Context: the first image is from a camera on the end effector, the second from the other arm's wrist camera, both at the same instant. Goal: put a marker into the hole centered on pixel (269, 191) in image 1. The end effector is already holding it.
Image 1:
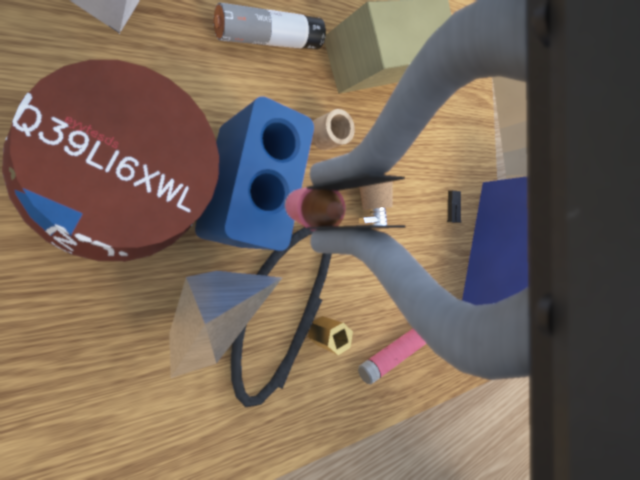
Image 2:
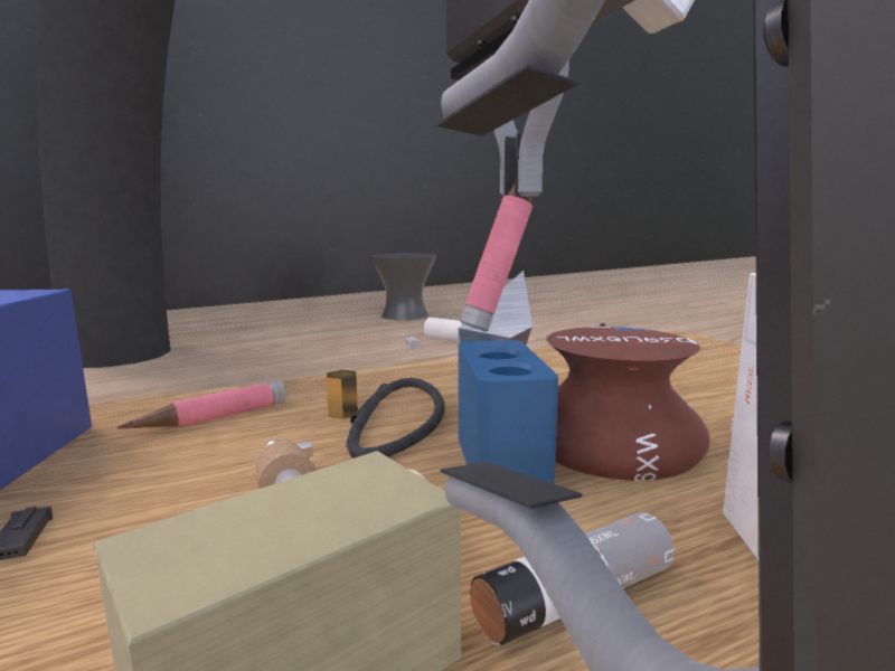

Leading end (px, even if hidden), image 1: [300, 205]
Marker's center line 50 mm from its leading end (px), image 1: [315, 207]
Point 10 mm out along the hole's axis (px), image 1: [279, 189]
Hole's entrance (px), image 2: [497, 353]
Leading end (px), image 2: [473, 327]
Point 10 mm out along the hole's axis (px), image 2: [498, 332]
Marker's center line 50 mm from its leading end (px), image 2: [509, 226]
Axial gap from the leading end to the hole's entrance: 1.18 cm
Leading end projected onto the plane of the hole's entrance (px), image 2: [473, 352]
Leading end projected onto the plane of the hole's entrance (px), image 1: [287, 206]

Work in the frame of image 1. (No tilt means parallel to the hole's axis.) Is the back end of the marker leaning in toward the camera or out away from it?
toward

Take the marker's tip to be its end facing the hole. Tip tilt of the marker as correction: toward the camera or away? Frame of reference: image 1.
As correction, the tip should be tilted 24° toward the camera.

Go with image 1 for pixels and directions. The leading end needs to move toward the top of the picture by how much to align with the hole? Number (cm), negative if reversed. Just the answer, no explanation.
+0.85

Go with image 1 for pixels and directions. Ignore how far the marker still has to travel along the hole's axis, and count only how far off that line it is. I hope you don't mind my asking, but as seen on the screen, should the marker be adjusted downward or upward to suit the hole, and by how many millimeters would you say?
Upward, 8.5 mm

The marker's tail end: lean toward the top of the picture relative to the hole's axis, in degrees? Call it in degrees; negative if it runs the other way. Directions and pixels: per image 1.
-1

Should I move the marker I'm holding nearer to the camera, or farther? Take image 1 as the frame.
I should move it nearer.

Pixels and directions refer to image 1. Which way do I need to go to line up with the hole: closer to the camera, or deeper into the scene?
Closer to the camera.
